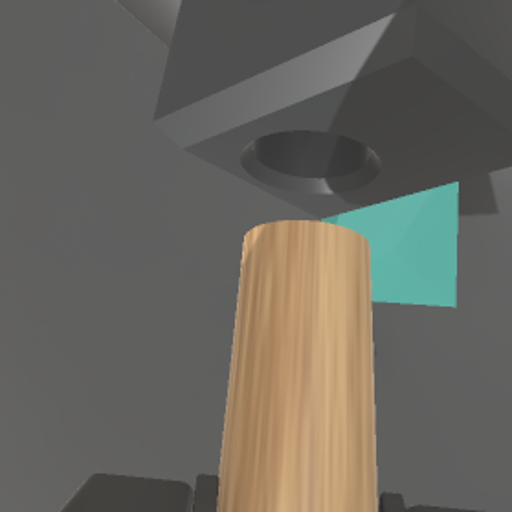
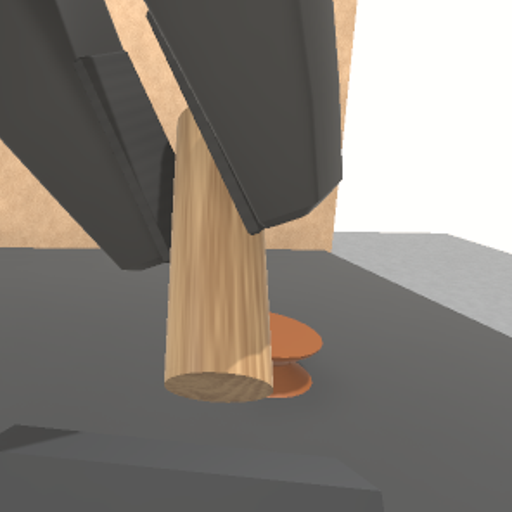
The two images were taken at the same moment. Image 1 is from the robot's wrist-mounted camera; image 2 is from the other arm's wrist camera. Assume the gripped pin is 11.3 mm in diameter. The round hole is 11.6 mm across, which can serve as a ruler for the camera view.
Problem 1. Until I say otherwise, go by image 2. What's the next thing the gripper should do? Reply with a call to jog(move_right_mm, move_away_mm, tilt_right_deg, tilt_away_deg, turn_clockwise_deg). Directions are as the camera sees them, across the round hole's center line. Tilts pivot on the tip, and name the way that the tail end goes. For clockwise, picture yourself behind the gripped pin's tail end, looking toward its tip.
jog(0.0, 0.1, 0, 0, 0)
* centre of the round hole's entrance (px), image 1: (310, 164)
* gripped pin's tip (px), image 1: (306, 244)
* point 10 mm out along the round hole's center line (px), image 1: (305, 282)
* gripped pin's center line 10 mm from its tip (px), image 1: (301, 388)
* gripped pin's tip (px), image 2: (218, 388)
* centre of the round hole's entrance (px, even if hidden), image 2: (218, 465)
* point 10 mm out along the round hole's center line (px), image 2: (218, 359)
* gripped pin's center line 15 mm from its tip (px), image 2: (217, 255)
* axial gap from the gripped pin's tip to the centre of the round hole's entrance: 7 mm
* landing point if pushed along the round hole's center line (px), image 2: (218, 465)
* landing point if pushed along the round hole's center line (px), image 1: (310, 164)
